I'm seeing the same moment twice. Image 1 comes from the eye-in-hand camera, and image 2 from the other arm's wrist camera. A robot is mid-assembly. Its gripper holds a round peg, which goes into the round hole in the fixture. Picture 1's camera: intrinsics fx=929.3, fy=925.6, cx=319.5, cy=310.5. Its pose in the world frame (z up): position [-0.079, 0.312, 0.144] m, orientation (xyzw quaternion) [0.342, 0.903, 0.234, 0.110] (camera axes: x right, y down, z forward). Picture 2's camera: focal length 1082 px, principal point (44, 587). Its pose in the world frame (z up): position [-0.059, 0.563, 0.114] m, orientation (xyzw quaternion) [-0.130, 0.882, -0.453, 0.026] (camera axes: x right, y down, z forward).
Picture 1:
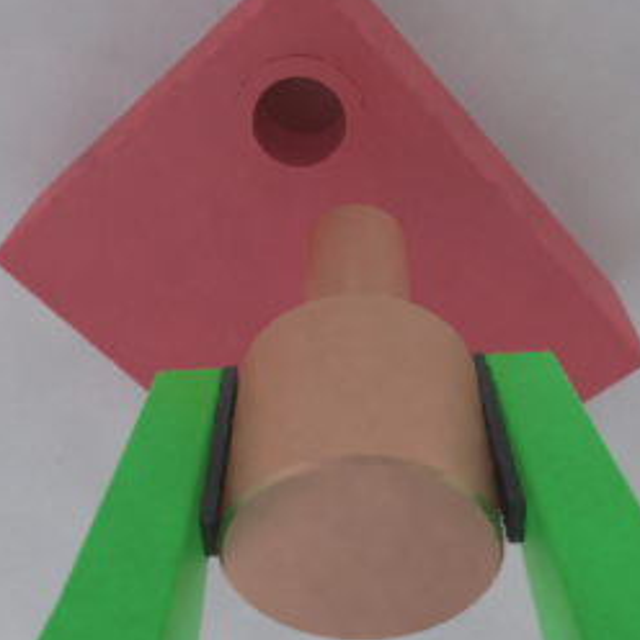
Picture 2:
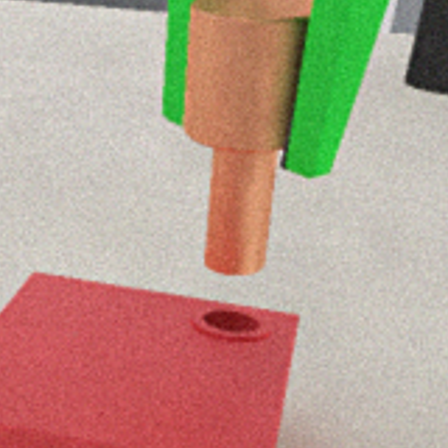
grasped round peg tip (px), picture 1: (355, 246)
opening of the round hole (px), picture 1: (299, 123)
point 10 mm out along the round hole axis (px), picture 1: (294, 149)
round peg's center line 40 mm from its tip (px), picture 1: (359, 499)
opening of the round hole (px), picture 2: (231, 321)
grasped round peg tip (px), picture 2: (234, 262)
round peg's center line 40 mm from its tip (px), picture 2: (255, 43)
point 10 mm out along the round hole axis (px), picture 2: (239, 276)
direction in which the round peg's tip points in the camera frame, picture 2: [0.02, 0.76, 0.65]
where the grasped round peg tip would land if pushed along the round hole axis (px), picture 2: (220, 341)
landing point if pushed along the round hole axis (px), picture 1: (356, 193)

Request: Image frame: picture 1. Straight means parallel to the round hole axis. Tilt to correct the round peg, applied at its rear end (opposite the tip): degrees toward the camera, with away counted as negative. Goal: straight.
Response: 7°

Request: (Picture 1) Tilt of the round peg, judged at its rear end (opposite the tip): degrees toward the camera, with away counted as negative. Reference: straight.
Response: -7°

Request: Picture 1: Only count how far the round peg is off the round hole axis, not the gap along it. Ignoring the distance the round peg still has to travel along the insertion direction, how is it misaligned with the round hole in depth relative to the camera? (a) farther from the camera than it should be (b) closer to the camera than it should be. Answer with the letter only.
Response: a
